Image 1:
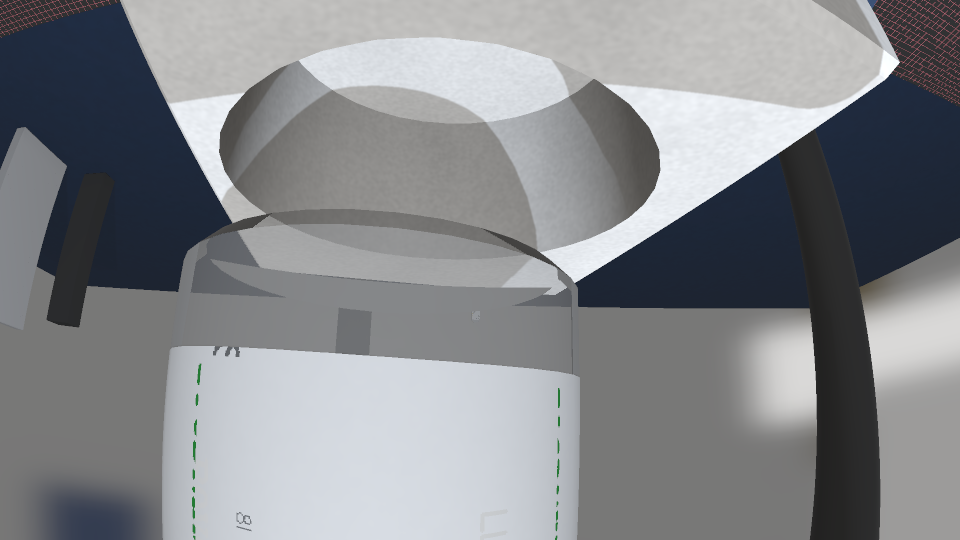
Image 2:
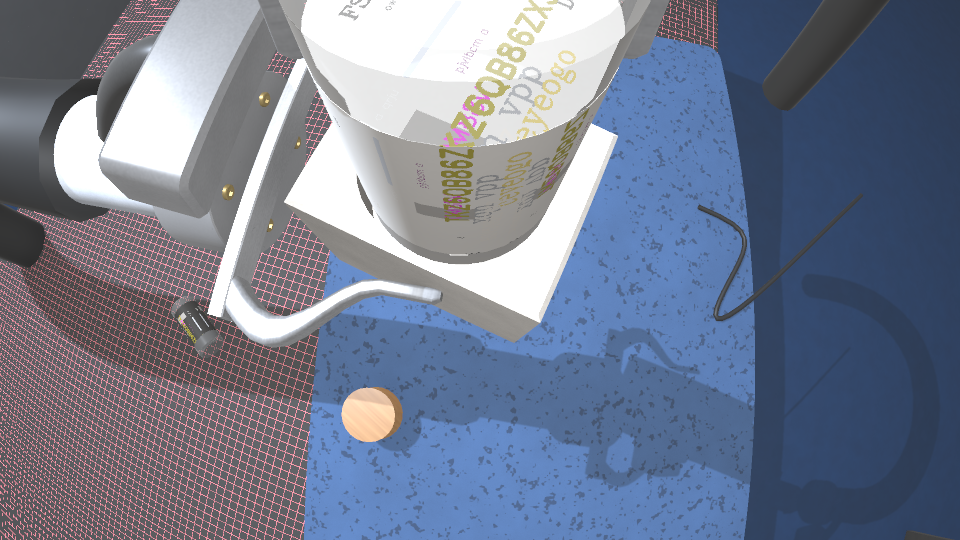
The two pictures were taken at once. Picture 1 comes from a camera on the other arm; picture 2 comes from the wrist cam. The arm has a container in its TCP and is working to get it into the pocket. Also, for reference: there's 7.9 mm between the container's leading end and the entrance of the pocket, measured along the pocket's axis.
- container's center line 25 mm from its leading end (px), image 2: (461, 124)
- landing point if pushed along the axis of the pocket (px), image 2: (460, 190)
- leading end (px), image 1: (380, 278)
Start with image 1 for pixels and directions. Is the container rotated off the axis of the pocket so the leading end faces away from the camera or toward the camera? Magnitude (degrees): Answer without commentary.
toward, 1 degree
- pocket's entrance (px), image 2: (443, 163)
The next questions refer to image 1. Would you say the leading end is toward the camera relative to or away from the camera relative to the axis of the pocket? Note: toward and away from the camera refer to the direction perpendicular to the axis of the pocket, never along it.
away
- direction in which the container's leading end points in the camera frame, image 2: [-0.04, 0.22, 0.97]
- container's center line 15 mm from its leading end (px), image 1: (372, 415)
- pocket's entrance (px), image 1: (437, 191)
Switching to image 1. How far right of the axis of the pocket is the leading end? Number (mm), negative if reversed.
-5.4
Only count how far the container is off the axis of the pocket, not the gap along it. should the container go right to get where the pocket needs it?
yes
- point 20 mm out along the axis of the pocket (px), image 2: (440, 124)
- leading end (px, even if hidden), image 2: (460, 177)
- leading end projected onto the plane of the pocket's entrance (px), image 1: (386, 213)
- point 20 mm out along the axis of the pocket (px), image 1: (428, 388)
